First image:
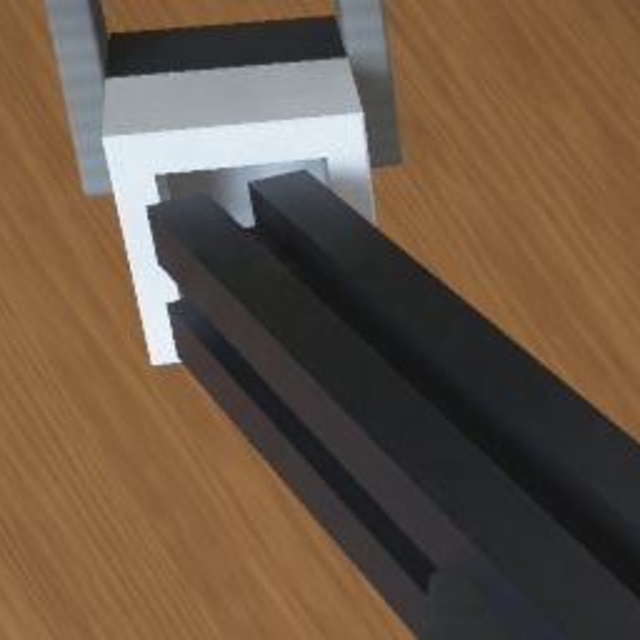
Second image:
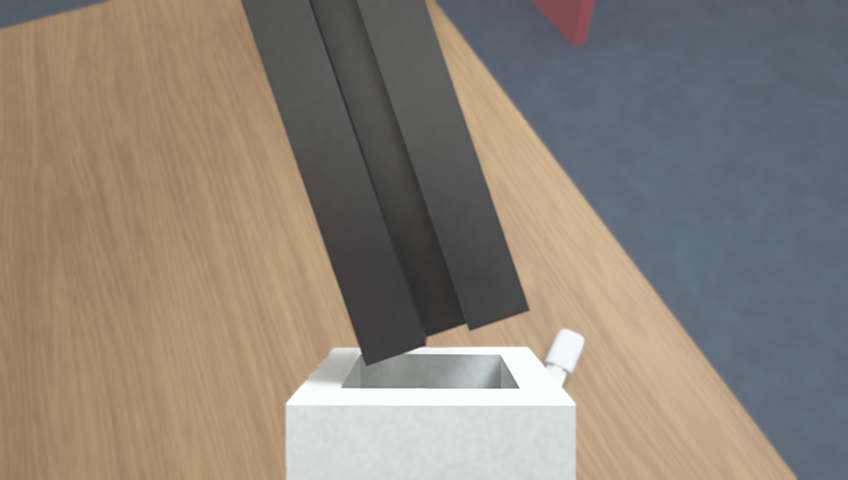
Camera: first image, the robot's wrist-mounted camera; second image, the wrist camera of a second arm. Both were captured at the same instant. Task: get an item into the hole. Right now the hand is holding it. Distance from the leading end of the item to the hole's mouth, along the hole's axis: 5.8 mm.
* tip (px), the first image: (240, 263)
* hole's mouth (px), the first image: (254, 244)
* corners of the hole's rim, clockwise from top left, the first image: (153, 174), (327, 157), (347, 308), (184, 327)
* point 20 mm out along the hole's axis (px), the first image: (263, 315)
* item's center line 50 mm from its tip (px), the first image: (420, 440)
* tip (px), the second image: (445, 325)
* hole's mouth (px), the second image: (430, 369)
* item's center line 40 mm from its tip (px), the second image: (347, 36)
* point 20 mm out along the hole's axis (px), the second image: (430, 217)
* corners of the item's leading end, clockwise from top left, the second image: (380, 336), (508, 293), (530, 310), (365, 366)
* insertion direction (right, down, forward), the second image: [0.00, 1.00, 0.01]
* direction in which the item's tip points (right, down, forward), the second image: [0.32, 0.95, 0.01]
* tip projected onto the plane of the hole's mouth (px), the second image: (445, 369)
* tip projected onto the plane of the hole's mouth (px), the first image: (238, 243)

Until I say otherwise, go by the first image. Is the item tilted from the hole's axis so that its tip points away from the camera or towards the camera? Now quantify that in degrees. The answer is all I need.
away, 1°

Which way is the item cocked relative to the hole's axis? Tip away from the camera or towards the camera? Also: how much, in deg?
away, 1°

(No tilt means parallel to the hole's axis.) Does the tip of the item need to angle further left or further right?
Further right

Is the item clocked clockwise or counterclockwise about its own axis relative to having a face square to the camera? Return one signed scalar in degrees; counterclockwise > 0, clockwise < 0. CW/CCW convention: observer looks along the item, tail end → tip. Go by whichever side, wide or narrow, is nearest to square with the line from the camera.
-33
